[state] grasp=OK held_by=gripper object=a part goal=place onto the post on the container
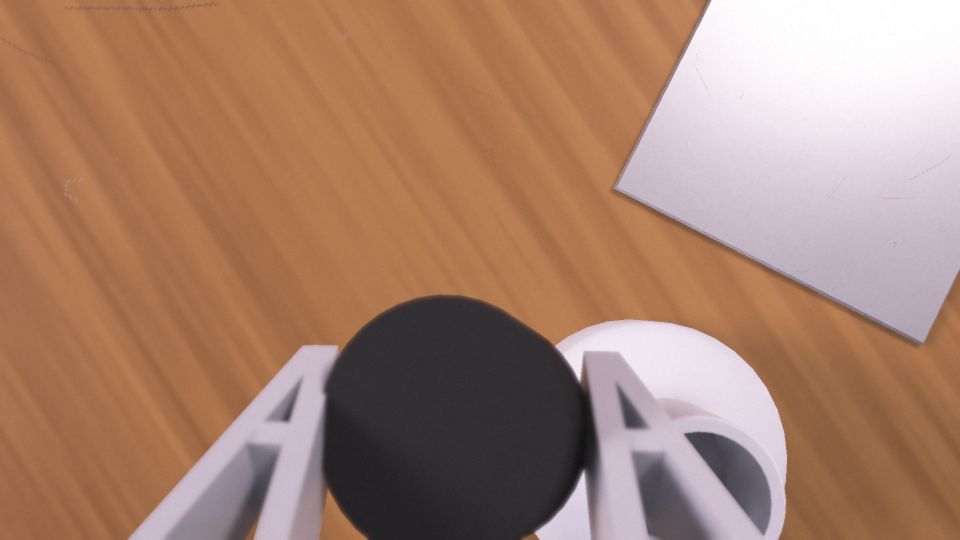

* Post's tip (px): [700, 503]
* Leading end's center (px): [476, 428]
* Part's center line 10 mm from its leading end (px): [449, 426]
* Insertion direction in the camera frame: [0.00, 0.04, 1.00]
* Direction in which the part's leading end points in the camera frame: [0.27, 0.20, 0.94]
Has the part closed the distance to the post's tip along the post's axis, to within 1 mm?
No
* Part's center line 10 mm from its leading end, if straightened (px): [476, 443]
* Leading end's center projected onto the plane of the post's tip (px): [476, 418]
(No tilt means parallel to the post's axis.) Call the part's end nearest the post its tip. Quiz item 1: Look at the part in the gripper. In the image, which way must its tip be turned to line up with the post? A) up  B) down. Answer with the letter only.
A
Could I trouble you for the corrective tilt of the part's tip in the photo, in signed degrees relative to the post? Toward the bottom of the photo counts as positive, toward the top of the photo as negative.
-10°
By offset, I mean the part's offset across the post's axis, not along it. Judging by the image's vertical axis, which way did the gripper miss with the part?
Up
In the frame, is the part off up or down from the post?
up
